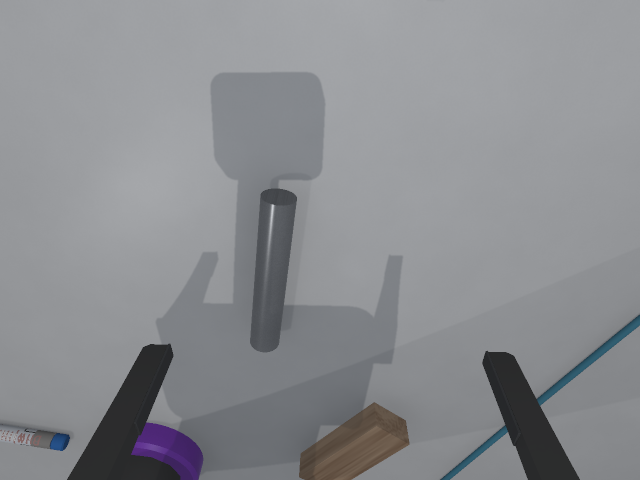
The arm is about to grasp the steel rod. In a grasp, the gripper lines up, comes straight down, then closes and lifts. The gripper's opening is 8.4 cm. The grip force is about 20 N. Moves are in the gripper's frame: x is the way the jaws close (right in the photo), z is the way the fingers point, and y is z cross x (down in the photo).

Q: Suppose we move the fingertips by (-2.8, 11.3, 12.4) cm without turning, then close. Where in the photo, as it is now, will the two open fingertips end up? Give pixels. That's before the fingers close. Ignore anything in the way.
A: (221, 328) and (348, 331)

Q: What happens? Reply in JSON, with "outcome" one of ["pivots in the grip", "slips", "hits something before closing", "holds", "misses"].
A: {"outcome": "holds"}

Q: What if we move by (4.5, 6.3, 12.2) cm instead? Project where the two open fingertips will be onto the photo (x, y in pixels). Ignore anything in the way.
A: (333, 270) and (477, 273)

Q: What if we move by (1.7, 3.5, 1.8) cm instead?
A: (256, 380) and (497, 386)
